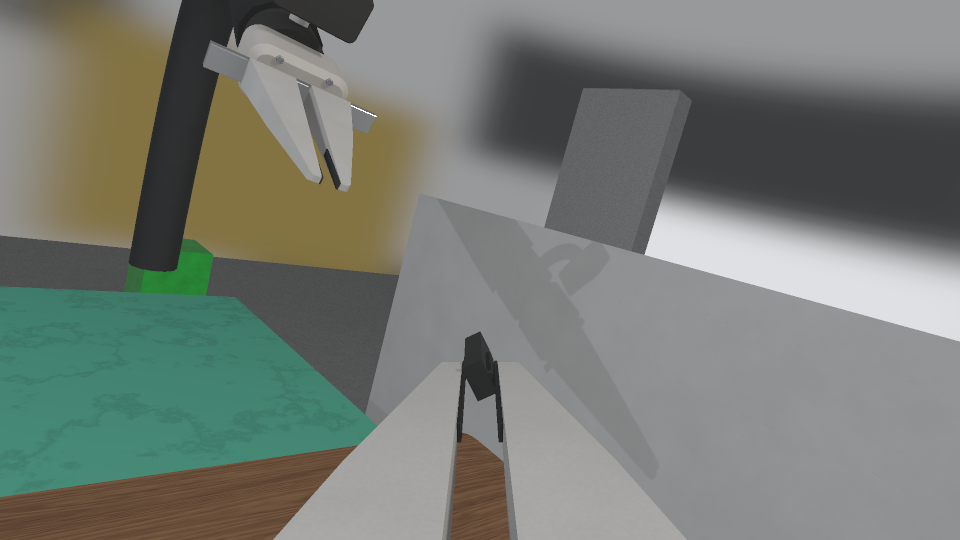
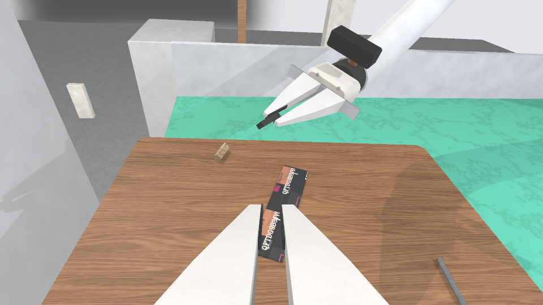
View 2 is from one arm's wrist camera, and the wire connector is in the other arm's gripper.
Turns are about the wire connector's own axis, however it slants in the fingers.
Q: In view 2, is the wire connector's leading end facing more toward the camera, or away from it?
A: toward
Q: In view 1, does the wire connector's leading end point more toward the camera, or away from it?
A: away
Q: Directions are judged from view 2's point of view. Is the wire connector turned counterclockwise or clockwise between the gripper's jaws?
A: clockwise
